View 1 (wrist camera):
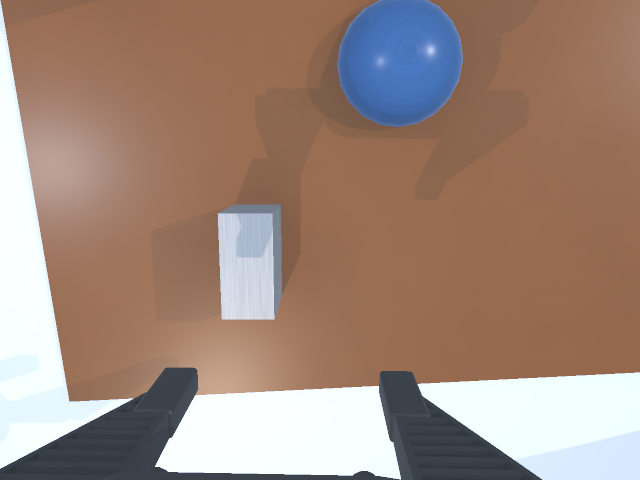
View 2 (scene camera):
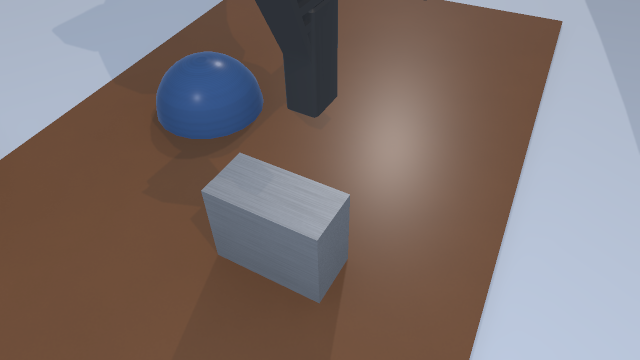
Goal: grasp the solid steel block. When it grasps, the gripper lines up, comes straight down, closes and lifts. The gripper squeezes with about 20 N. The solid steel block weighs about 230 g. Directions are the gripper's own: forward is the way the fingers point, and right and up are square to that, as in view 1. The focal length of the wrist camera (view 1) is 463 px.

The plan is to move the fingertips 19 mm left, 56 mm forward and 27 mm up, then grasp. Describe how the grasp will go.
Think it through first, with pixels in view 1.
Open fingertips: (185, 249) and (317, 251)
Their height above the table: 26 mm
Way in: clear.
The fingers overlap it by 7 mm from their tips.
Width at the pads: 20 mm
Once gripped, the pads press on it head-on.
Weight: about 230 g
Center of mass: (253, 258), 5 mm horizontally from the middle of where it's gripped
The pads can hold that.
Answer: It's held firmly, and lifts cleanly.
